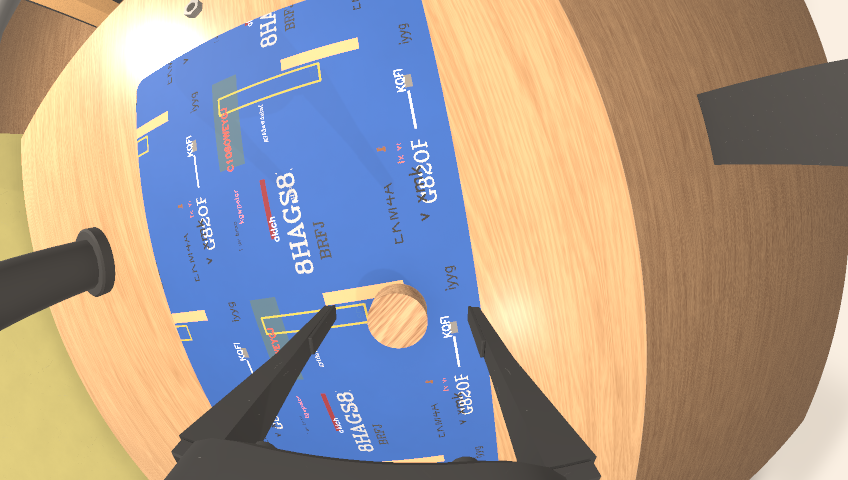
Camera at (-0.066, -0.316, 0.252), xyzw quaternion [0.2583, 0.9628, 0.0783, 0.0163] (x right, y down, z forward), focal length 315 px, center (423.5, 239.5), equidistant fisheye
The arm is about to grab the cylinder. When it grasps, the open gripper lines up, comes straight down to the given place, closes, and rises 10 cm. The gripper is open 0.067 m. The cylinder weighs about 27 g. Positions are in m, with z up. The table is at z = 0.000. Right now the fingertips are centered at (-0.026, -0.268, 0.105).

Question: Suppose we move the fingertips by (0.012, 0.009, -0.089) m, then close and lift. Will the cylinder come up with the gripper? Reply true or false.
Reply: false

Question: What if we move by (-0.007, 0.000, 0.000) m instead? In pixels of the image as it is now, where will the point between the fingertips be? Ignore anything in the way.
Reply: (413, 306)

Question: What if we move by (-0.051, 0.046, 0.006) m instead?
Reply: (532, 340)
